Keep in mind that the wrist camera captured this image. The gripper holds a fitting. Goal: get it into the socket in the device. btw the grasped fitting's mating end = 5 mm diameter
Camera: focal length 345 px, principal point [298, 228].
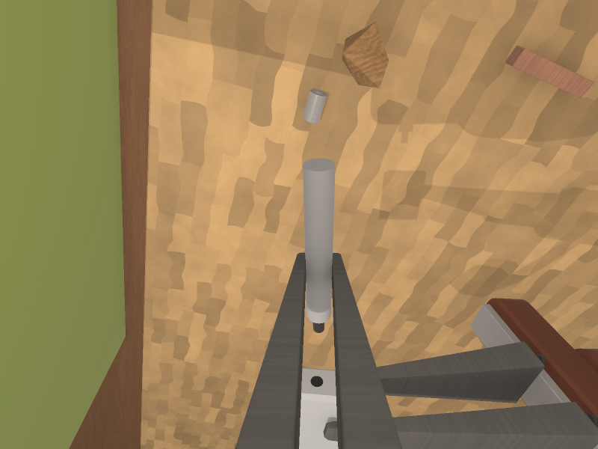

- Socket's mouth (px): [316, 381]
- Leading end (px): [318, 328]
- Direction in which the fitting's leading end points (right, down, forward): [0.03, 0.83, 0.55]
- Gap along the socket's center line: 24.4 mm
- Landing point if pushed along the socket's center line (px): [316, 366]
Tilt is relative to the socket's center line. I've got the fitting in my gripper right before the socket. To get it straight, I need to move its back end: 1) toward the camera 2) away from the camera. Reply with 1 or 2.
2
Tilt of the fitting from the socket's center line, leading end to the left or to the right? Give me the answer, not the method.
Right
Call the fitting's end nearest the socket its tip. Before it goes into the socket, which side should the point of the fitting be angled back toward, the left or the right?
It should be angled back toward the left.
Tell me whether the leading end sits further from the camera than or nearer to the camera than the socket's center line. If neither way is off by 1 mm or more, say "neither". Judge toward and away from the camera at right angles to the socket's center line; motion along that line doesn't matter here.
Further
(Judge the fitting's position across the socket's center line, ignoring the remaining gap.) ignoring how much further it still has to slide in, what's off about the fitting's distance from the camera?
it's too far
